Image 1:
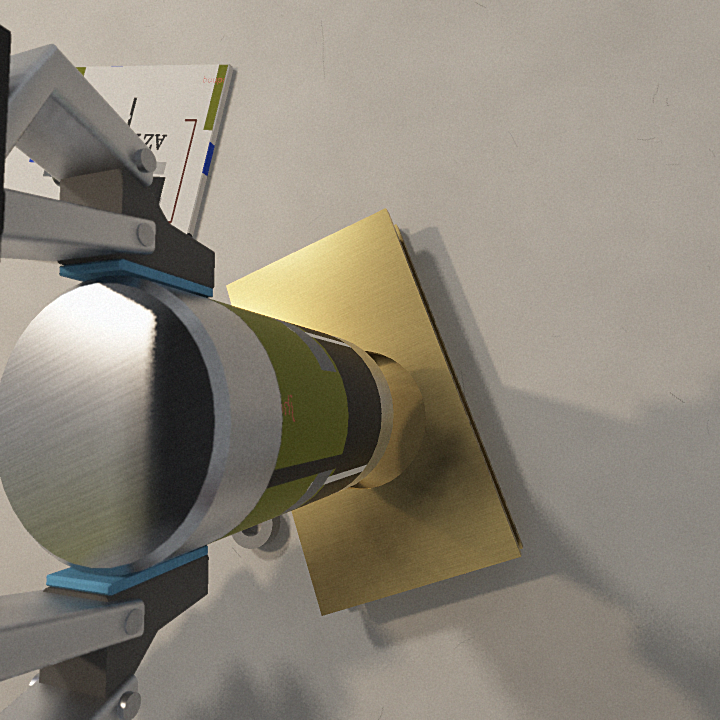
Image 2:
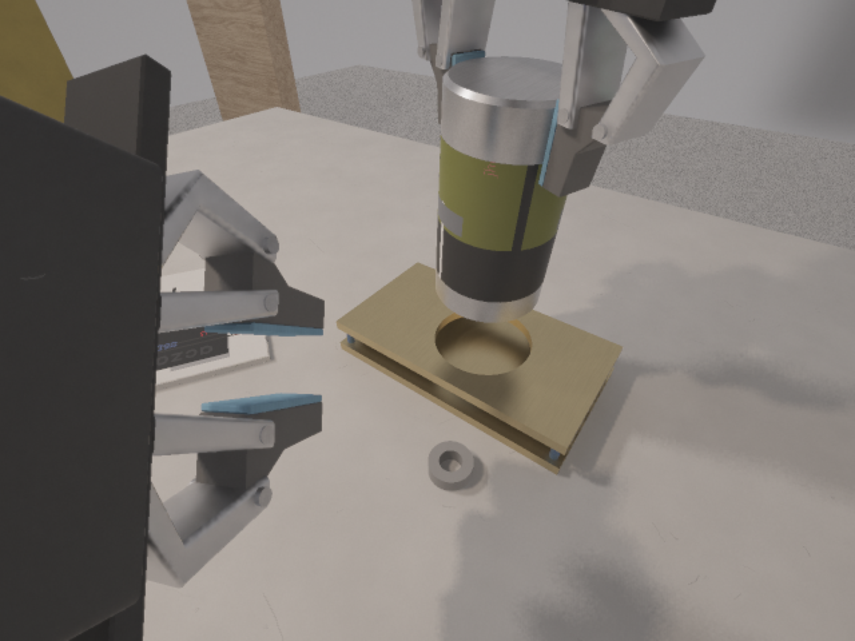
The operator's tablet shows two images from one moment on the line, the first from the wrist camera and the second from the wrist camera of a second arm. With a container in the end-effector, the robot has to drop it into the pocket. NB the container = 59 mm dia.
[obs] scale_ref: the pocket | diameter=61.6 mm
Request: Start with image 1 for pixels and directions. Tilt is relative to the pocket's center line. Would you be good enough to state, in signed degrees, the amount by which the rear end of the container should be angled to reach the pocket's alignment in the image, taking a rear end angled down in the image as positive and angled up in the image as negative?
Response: -5°

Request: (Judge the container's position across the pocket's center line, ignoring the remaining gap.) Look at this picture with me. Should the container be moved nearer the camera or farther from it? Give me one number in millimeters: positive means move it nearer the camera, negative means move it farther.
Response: +1.6 mm

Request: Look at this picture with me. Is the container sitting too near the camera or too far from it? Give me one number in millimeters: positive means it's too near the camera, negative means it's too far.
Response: -1.6 mm
